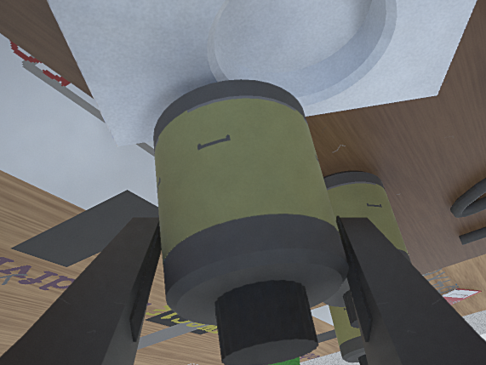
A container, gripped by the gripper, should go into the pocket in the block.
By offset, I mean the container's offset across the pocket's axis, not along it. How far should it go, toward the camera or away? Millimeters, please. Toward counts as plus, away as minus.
+13.0 mm
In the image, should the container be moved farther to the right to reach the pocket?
Yes
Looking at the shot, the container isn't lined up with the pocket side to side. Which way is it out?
Left
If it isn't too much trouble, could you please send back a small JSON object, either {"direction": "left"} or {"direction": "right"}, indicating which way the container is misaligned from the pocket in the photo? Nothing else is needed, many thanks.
{"direction": "left"}
